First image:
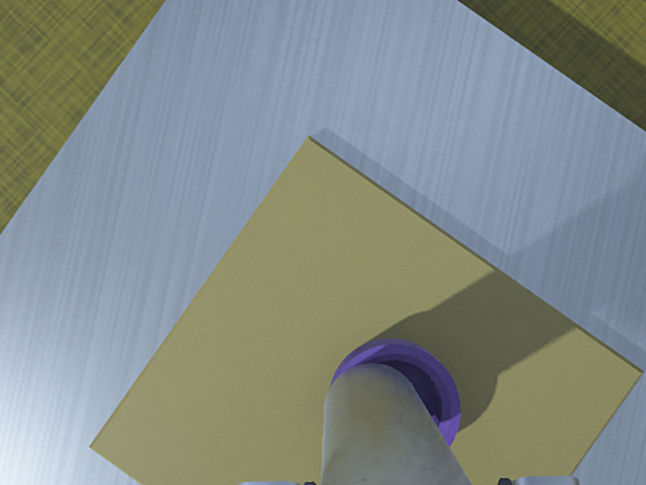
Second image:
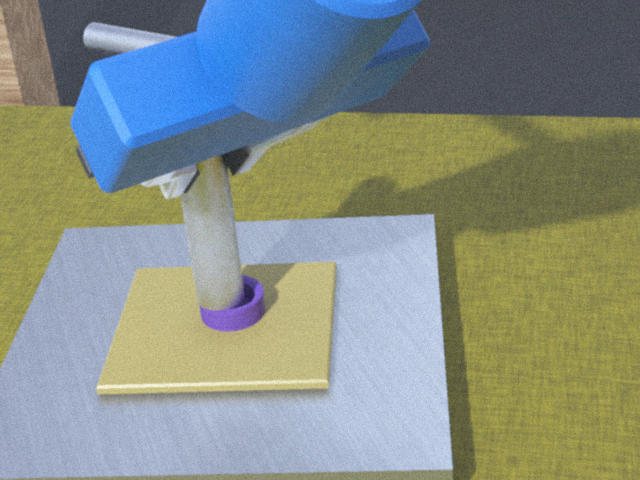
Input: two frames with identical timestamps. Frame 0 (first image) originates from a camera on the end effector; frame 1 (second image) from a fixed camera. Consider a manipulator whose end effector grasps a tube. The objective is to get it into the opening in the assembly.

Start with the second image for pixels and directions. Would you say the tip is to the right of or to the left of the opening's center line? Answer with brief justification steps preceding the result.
Tip at (220, 296), opening at (230, 292)
Gap along the axis ≈ 0.1 mm
Pushed straight in, it lands at (220, 296)
Its miss has a component of 10.1 px to the left
Scale that way ≈ 2.14 px/mm
Offset = 10.1 / 2.14 = 4.7 mm
Answer: left

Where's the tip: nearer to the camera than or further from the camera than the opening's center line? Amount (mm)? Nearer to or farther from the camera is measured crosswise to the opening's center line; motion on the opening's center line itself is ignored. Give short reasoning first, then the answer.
The second image: tip at (220, 296), opening at (230, 292)
The first image: tip at (371, 411), opening at (394, 410)
Let g be the gap along the axis, d the offset away from the second image's camera, and s the offset to the right in the second image
s ≈ -4.7 mm
In the second image it looks -1.1 mm out along the axis: 0.83 g + 0.55 d = -1.1
In the first image it looks -1.7 mm out along the axis: 0.24 g - 0.68 d + 0.69 s = -1.7
Solving: g = 0.1 mm, d = -2.2 mm
Answer: nearer, 2.2 mm
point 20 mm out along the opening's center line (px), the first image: (403, 432)
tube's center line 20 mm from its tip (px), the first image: (377, 433)
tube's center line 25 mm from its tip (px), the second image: (214, 251)
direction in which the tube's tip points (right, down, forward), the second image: [0.07, 0.85, 0.52]
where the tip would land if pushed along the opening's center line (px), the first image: (371, 410)
